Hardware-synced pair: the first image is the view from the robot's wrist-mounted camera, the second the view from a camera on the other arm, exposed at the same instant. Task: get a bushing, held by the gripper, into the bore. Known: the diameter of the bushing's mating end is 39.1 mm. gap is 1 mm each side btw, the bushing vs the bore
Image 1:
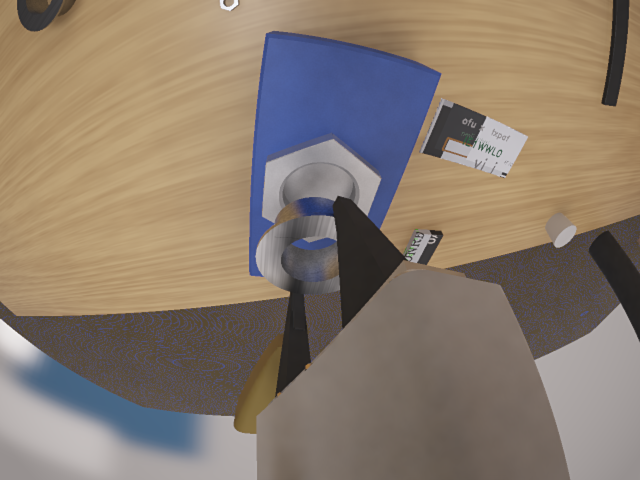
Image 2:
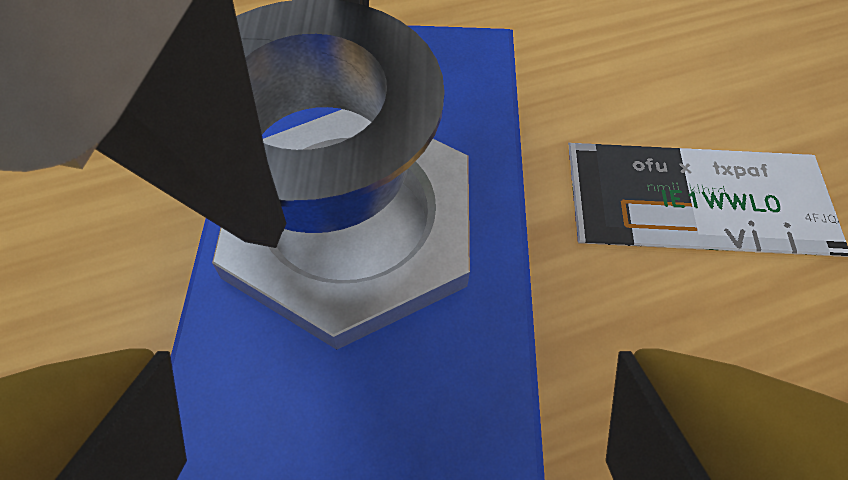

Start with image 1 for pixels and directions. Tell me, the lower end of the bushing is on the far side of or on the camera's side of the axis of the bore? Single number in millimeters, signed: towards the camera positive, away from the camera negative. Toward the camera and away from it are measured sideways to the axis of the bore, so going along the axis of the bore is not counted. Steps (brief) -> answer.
Image 1: leading end at (313, 228), bore at (319, 197)
Image 2: leading end at (320, 158), bore at (347, 205)
Let g be the gap along the axis, d the offset away from image 1's camera, and s the offset to the right in image 1
s ≈ -4.5 mm
In image 1 it looks 15.1 mm out along the axis: 0.59 g + 0.81 d + 0.02 s = 15.1
In image 2 it looks 11.0 mm out along the axis: 0.57 g - 0.82 d + 0.02 s = 11.0
Solving: g = 22.7 mm, d = 2.2 mm
=> -2.2

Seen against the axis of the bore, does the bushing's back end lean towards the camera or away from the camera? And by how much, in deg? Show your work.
If it were straight, the bushing would be seen about 42° from end-on
It's seen about 42° from end-on
Its back end leans 42 - 42 = 0°
=> 0°

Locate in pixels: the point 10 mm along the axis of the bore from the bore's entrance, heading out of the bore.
(320, 208)

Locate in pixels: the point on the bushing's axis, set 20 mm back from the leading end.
(315, 258)

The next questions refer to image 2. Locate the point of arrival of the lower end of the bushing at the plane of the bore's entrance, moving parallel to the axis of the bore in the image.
(331, 215)

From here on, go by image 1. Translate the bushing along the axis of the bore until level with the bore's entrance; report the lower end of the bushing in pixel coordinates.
(311, 201)
